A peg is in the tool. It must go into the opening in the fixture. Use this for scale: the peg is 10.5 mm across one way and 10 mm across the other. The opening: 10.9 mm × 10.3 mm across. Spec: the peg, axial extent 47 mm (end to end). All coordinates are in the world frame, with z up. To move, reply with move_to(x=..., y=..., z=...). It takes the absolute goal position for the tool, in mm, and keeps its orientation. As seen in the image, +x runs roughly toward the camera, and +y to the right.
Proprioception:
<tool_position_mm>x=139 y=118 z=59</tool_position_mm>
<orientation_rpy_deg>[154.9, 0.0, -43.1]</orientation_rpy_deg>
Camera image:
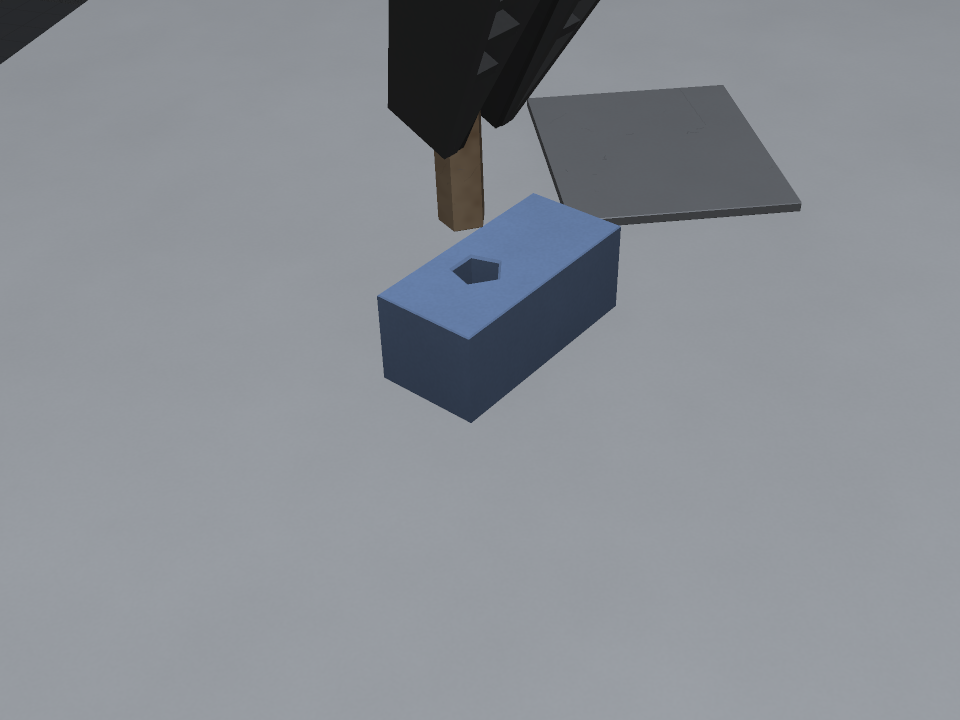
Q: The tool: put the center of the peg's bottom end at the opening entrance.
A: move_to(x=142, y=121, z=48)

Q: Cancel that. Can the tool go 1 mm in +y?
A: move_to(x=139, y=119, z=59)
